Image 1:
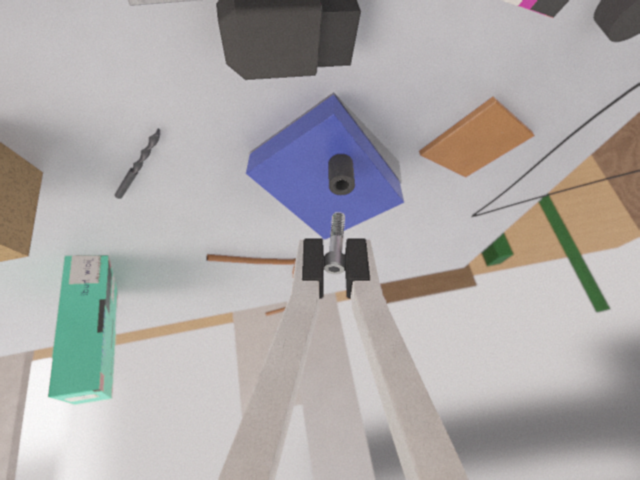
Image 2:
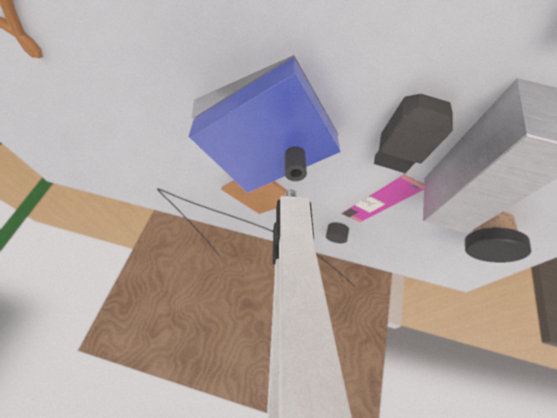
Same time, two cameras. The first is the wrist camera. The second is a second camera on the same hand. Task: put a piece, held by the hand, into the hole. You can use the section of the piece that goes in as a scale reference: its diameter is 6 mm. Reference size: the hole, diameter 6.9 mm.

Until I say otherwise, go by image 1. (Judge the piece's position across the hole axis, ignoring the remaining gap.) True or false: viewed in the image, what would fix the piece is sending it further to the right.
True
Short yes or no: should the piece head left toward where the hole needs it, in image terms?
No
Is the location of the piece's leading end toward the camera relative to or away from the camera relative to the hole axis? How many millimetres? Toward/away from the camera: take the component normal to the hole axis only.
away, 3.1 mm
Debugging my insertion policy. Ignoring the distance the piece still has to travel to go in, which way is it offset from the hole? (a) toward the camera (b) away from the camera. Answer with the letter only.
b
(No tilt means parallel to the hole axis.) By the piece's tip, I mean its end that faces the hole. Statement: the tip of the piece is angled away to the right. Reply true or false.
true
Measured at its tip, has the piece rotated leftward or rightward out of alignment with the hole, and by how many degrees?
Rightward, 6°
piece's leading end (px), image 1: (338, 216)
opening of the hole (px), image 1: (341, 185)
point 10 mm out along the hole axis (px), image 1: (342, 200)
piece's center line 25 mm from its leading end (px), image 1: (334, 262)
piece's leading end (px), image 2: (291, 192)
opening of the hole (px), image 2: (295, 173)
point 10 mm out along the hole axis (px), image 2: (296, 186)
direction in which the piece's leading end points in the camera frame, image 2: [0.04, -0.71, 0.70]
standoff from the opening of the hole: 16.4 mm
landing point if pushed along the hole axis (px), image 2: (290, 171)
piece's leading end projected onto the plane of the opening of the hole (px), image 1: (337, 191)
